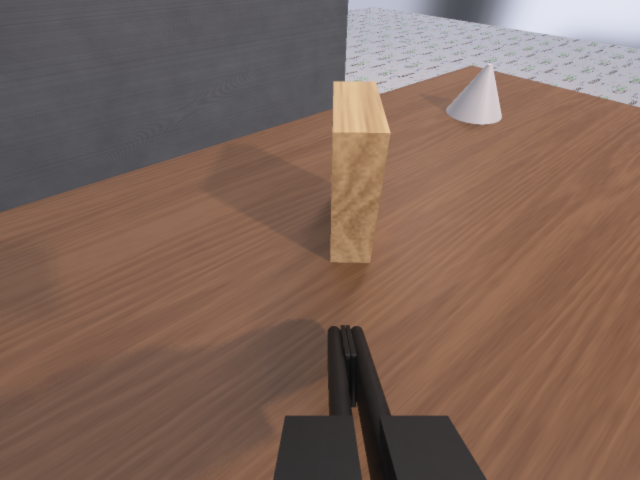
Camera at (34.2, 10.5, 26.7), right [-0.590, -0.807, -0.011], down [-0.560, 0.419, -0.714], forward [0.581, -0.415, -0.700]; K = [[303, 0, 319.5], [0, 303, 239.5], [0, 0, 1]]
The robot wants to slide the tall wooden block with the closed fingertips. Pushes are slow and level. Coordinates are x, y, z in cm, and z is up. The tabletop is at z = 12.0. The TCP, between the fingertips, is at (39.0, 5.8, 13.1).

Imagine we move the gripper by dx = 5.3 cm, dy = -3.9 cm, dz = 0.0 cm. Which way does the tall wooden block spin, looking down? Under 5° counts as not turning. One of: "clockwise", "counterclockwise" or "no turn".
no turn
